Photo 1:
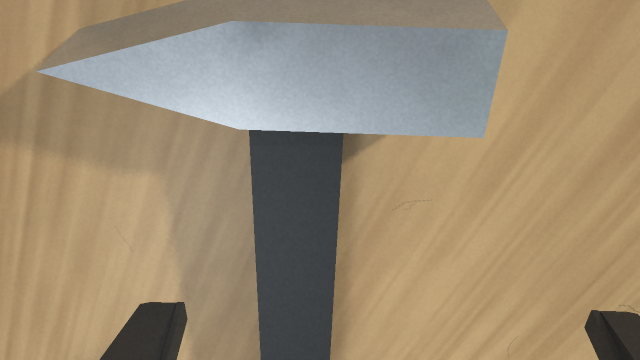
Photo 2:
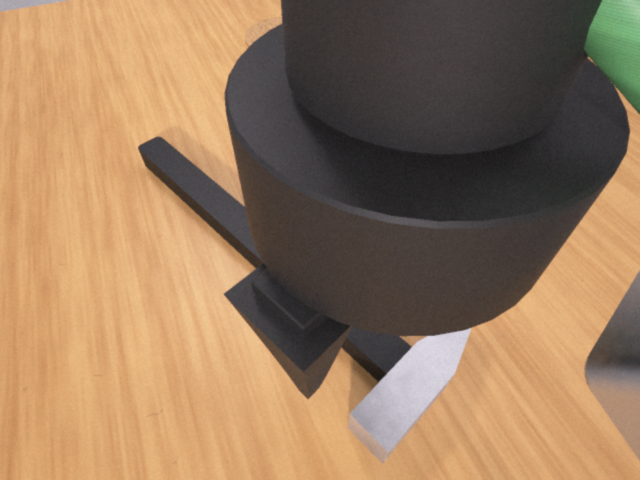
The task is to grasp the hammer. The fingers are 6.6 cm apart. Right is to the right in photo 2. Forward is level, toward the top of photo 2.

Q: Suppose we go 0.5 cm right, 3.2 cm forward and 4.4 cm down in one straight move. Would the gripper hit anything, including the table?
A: No
